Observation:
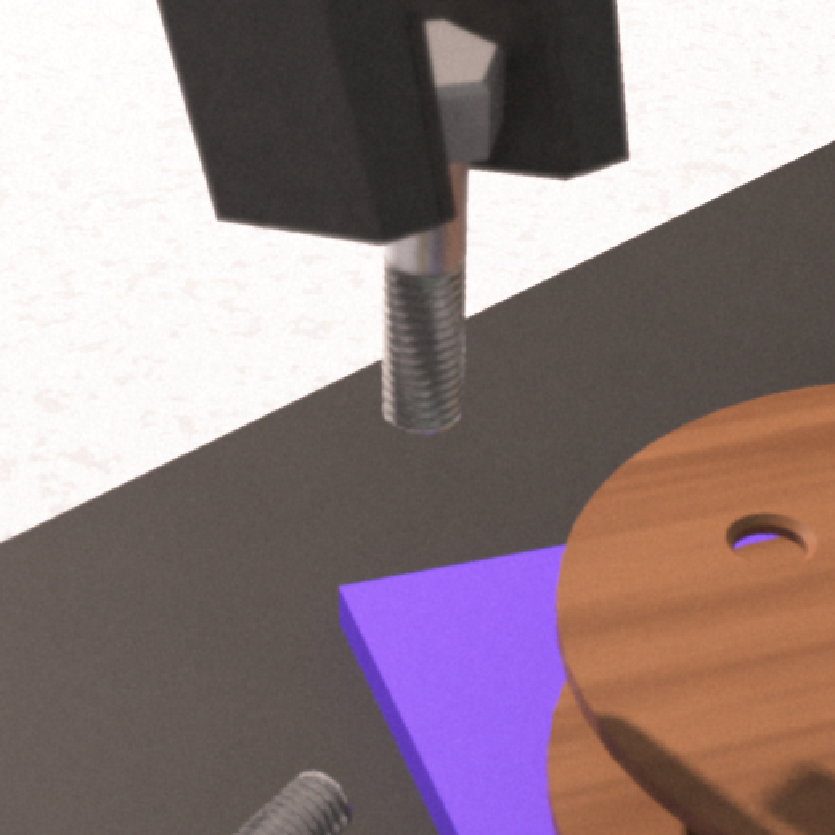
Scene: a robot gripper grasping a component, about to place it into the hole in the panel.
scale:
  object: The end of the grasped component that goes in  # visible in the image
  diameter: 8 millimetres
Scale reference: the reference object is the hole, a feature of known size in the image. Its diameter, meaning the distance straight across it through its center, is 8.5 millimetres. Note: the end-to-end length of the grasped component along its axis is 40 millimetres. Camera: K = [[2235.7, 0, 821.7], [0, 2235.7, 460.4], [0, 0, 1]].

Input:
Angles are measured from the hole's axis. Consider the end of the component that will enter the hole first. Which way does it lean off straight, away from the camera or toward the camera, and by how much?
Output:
Away from the camera, 6°
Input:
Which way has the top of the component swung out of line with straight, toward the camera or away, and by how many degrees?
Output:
Toward the camera, 6°
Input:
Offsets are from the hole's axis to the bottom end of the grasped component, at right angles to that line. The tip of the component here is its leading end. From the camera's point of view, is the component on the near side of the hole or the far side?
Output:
The near side.
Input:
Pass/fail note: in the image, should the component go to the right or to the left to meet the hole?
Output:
To the right
